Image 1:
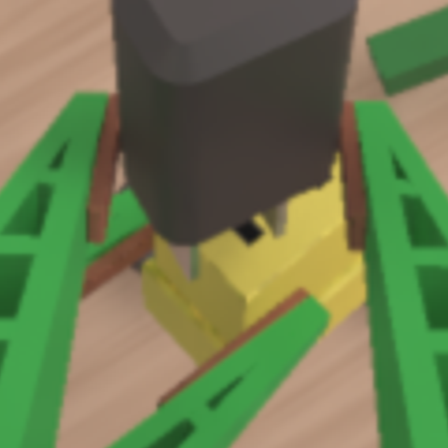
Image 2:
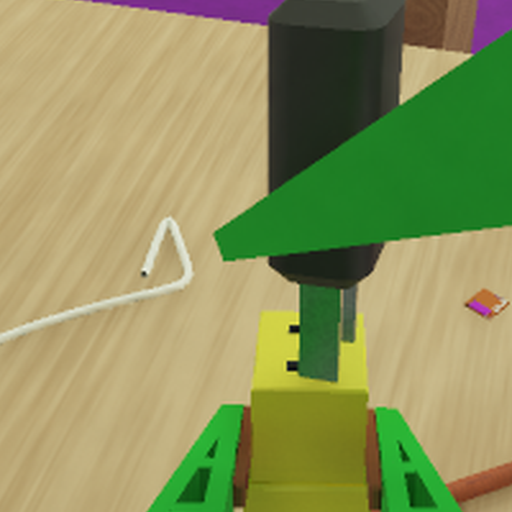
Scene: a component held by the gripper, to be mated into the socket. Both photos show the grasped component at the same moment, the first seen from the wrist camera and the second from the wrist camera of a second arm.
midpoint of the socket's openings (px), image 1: x=272, y=192
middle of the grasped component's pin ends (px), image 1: x=226, y=240
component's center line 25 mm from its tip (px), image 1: x=230, y=144
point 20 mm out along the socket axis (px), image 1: x=279, y=117
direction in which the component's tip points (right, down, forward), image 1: [-0.05, 0.61, 0.79]
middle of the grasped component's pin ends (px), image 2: x=328, y=359
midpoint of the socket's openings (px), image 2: x=311, y=347
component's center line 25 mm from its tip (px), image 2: x=332, y=217
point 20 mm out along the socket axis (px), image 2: x=313, y=243
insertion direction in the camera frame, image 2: [-0.03, 0.88, 0.47]
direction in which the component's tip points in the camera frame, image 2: [-0.03, 0.88, 0.47]
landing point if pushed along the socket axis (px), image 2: x=327, y=382
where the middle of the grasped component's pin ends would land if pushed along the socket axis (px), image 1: x=226, y=255
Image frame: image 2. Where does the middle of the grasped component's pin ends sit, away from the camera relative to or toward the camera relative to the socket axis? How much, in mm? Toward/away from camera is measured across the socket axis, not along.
toward, 11.0 mm
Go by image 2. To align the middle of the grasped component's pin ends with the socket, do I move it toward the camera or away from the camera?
away
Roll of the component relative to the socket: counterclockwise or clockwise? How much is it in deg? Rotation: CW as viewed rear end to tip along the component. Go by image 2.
clockwise, 13 degrees
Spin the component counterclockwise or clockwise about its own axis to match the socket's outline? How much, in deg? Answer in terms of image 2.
counterclockwise, 13 degrees
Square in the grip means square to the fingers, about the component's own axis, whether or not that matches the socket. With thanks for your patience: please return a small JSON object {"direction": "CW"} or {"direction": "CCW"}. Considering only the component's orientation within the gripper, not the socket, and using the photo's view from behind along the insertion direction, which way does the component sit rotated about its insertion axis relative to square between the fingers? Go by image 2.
{"direction": "CCW"}
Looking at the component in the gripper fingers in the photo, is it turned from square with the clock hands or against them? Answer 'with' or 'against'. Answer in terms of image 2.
against
